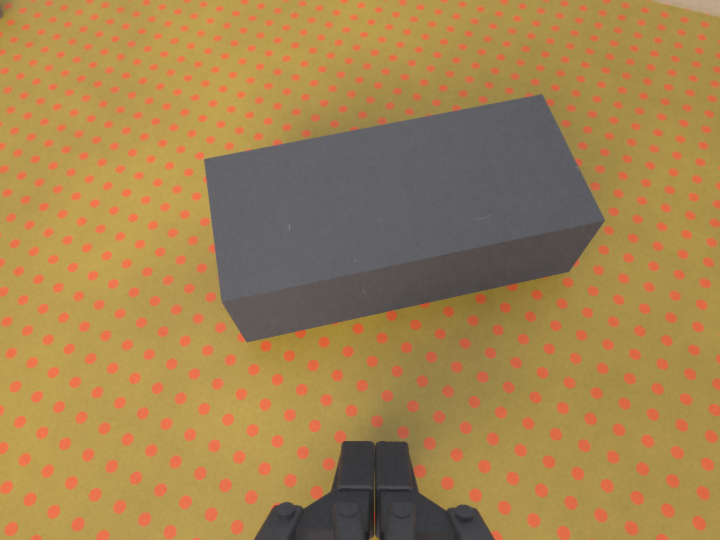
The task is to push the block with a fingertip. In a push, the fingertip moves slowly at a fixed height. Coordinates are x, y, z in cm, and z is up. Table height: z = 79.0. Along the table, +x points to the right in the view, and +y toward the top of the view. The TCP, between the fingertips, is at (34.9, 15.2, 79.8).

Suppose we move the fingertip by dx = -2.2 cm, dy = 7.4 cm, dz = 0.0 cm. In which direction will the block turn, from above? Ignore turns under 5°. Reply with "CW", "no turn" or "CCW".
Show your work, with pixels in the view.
The push goes from (374, 464) to (309, 246).
In the view, it goes mostly up.
The center of mass is at (394, 218). Projected to the push's height, it's at (393, 232).
The push's line passes left of the center of mass.
Pushing up, left of the center of mass, turns it clockwise.
Answer: CW

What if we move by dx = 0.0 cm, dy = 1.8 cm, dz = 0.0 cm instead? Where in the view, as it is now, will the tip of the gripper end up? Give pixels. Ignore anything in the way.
(374, 405)

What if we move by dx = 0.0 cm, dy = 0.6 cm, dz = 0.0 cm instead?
(374, 443)

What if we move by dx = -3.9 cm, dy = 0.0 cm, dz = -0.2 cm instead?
(245, 466)
